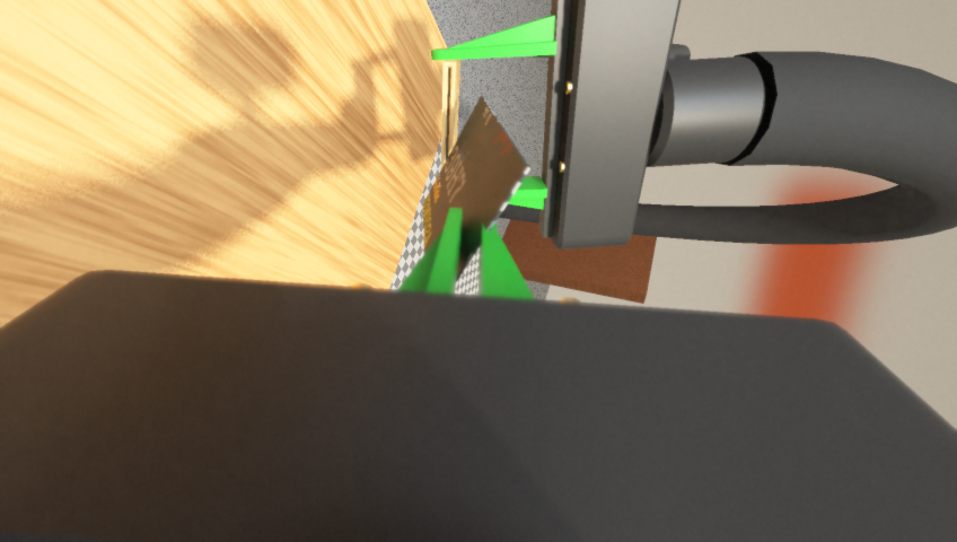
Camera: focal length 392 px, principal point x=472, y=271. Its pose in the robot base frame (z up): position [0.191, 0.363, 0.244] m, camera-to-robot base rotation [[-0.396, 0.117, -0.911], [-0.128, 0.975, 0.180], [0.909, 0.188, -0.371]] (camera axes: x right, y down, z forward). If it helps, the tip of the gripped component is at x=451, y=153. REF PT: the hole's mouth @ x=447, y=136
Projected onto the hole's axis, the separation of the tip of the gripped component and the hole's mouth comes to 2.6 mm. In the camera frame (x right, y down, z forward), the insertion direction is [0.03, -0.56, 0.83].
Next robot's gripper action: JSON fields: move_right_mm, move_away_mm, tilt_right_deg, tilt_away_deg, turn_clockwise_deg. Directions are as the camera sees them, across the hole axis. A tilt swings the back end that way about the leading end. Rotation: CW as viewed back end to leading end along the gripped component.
{"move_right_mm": -3.4, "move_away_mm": -5.7, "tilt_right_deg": -8, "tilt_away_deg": 2, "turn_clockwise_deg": -26}
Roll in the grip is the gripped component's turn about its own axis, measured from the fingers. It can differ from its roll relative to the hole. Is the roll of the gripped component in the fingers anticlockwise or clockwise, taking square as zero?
Clockwise
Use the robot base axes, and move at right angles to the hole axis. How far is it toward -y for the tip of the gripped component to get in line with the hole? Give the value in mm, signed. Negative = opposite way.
5.7
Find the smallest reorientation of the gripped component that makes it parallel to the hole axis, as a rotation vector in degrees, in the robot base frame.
[-3, 7, -1]
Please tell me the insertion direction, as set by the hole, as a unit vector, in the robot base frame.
[-0.83, -0.40, -0.39]
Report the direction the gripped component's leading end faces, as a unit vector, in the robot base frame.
[-0.77, -0.39, -0.51]
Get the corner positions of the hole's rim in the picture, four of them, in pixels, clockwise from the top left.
x=447, y=70, x=450, y=70, x=447, y=192, x=444, y=192
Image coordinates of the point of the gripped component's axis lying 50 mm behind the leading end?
x=460, y=200
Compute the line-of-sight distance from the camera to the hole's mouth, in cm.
18.2 cm
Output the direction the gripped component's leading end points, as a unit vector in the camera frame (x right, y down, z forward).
[-0.11, -0.56, 0.82]
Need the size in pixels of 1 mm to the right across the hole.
2.3
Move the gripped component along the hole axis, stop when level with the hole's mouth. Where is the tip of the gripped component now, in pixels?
x=451, y=151
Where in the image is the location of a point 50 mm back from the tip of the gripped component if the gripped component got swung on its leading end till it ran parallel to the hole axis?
x=439, y=199
